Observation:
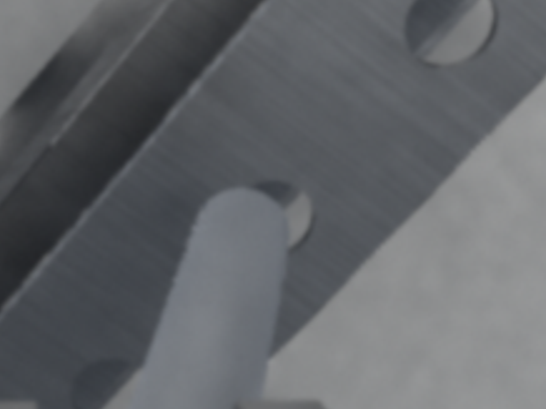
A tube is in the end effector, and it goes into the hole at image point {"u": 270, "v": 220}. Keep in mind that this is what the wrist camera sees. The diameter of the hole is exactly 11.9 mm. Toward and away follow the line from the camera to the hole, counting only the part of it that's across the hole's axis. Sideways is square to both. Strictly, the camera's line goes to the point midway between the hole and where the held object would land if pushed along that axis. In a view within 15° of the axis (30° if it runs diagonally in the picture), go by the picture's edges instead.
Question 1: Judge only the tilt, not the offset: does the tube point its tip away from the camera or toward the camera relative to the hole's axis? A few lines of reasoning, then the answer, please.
Tip at (242,230)
30 mm back along its center line: (216,331)
If it were straight, that would be at (287,356)
The difference has a component of 42.5 px toward the camera
At about 8.57 px/mm, that's 42.5 / 8.57 = 5.0 mm
Its tail end leans asin(5.0 / 30) = 10° that way, so its tip points away from the camera
So: away
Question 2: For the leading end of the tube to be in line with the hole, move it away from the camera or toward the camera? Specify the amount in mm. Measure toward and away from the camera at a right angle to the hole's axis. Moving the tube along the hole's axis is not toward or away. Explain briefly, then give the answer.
Tip at (242,230), hole at (270,220)
Gap along the axis ≈ 24.5 mm
Pushed straight in, it lands at (215,153)
Its miss has a component of 81.7 px toward the camera
Scale that way ≈ 6.63 px/mm
Offset = 81.7 / 6.63 = 12.3 mm
So: away, 12.3 mm
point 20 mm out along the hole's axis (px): (297,286)
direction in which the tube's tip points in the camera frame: [0.27, -0.34, 0.90]
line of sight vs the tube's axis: 21 degrees
